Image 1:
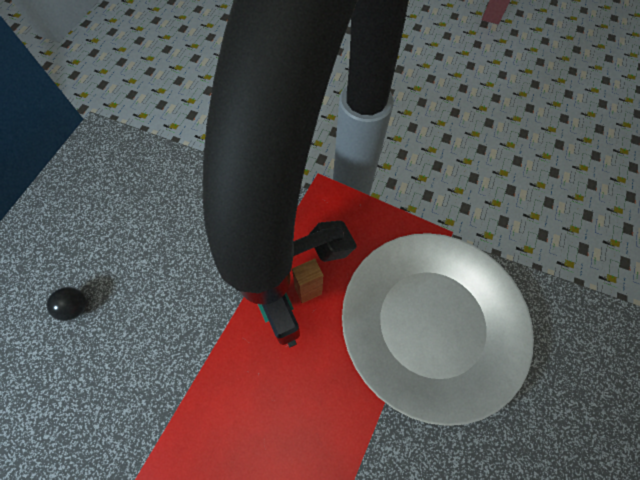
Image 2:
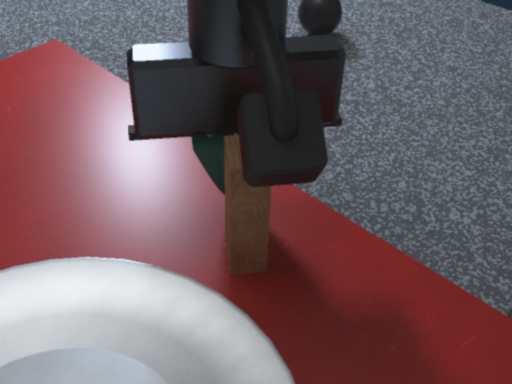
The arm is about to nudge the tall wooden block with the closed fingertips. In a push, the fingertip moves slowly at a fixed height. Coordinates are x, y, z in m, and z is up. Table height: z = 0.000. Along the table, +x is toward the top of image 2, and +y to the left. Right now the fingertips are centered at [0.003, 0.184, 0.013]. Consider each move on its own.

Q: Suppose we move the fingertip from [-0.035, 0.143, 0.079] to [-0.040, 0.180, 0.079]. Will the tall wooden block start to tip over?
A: Yes

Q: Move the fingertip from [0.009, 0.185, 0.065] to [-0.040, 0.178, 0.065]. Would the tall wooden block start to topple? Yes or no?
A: Yes

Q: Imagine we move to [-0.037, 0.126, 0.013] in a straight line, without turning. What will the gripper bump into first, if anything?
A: The tall wooden block

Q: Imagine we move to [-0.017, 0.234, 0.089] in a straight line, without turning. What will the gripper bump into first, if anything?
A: Nothing

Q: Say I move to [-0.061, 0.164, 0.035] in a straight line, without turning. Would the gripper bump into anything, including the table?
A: Yes.
